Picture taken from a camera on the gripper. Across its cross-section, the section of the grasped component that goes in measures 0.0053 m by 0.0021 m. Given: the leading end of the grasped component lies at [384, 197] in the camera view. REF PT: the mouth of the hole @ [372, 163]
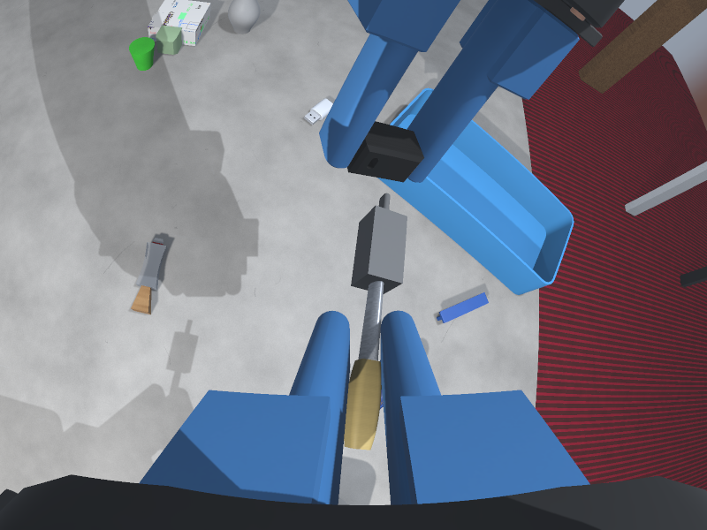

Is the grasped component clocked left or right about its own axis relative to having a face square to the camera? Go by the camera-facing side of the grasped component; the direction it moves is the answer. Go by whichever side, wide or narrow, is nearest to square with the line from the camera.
Right
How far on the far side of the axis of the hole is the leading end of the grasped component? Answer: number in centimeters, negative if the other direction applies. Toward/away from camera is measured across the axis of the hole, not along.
-0.08
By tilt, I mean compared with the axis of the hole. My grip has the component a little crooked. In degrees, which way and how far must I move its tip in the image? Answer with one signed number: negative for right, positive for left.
18°
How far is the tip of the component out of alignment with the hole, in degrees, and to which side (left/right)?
18 degrees, right
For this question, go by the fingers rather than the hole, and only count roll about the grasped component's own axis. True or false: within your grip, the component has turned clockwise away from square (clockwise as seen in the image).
True
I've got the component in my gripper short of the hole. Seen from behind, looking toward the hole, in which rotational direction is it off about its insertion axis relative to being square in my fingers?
Clockwise
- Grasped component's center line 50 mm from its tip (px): [369, 346]
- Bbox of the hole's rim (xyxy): [367, 158, 378, 168]
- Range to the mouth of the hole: 14.2 cm
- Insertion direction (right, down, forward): [-0.18, -0.88, 0.44]
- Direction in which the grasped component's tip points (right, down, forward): [0.12, -0.91, 0.40]
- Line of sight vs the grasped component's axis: 56 degrees
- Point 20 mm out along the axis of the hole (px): [385, 208]
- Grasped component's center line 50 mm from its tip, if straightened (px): [423, 341]
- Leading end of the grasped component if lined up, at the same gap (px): [383, 198]
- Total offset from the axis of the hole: 0.11 cm
